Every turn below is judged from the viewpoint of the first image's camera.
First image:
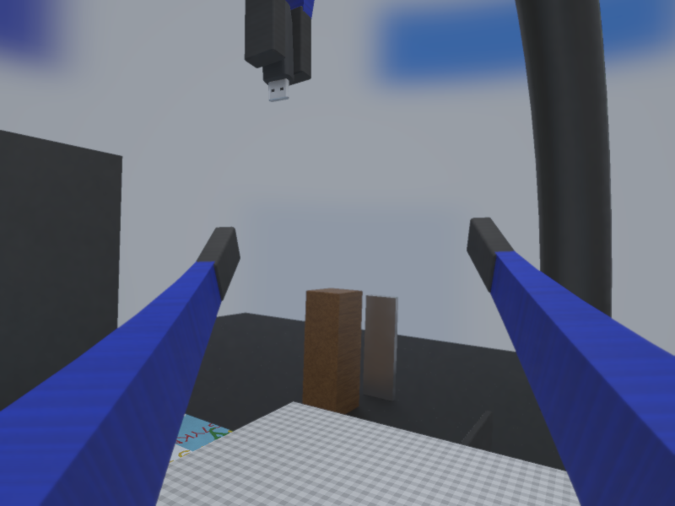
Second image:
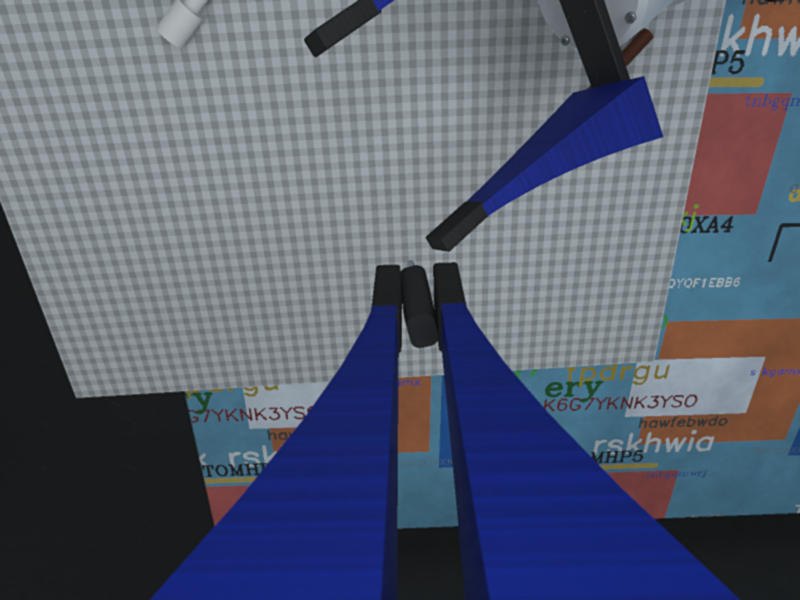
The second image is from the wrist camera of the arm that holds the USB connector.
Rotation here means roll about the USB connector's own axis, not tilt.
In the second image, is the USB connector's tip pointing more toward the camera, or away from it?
away

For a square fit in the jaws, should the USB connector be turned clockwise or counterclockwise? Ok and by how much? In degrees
counterclockwise, 11°

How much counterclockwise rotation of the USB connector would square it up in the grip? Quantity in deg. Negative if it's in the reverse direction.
11
